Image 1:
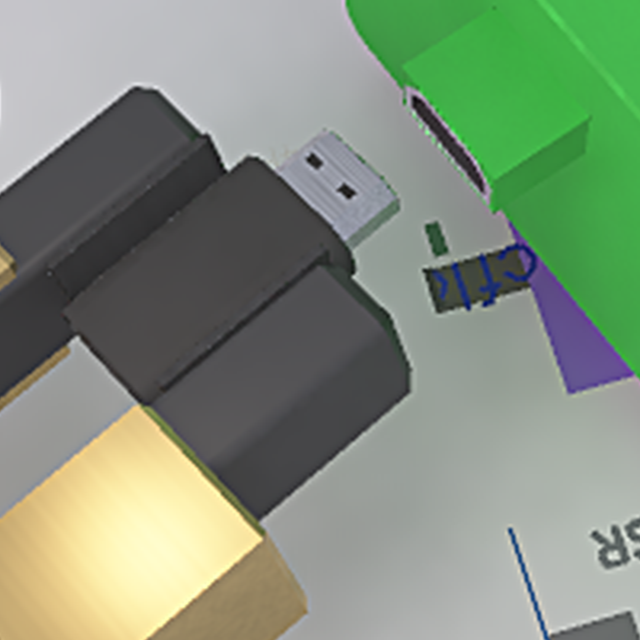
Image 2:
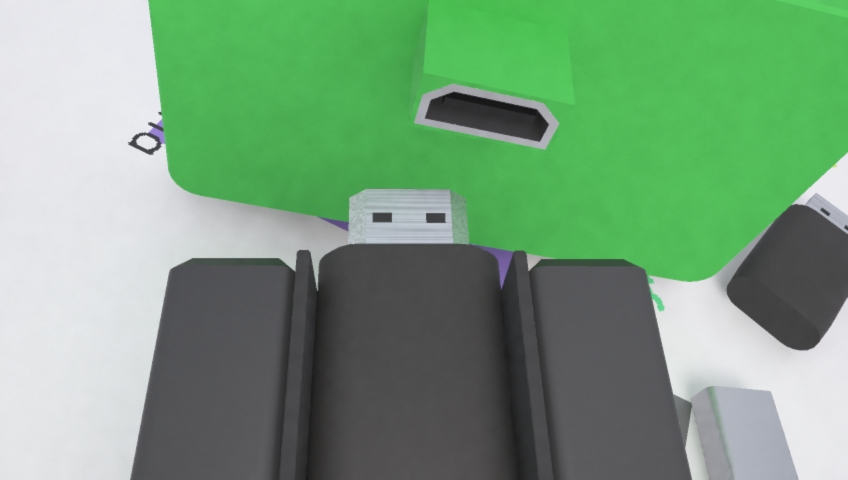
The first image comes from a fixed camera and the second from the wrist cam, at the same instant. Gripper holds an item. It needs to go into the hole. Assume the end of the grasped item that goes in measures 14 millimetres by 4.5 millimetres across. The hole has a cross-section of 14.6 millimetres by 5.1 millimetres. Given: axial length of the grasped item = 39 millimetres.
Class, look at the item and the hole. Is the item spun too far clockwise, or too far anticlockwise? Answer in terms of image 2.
anticlockwise

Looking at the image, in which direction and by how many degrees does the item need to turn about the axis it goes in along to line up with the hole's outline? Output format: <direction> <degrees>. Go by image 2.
clockwise 10

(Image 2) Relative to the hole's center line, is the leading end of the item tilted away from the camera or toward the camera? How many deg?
Toward, 4 degrees

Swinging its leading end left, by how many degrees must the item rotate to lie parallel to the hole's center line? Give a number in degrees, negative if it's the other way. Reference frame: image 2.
-5

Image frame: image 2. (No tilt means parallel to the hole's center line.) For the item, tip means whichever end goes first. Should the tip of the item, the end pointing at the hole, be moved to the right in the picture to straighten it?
Yes

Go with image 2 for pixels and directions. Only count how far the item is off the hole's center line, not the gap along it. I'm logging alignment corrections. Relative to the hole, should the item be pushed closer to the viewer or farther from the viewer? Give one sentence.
It should be pushed closer to the viewer.

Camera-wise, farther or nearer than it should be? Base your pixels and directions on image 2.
Farther
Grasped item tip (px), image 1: [361, 164]
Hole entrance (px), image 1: [447, 140]
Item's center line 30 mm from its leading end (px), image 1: [169, 323]
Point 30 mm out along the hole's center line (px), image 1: [232, 280]
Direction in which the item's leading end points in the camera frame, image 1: [0.75, -0.65, 0.15]
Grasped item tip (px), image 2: [407, 198]
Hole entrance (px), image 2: [489, 115]
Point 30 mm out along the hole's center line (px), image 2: [489, 343]
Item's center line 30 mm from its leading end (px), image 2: [412, 449]
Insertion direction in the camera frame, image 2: [0.05, -0.81, 0.58]
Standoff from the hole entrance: 7.4 mm
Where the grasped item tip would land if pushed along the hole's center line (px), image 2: [411, 153]
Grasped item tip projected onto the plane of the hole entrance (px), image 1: [411, 131]

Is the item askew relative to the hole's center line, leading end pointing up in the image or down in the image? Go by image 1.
Up

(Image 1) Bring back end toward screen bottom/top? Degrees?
Toward screen top, 6°
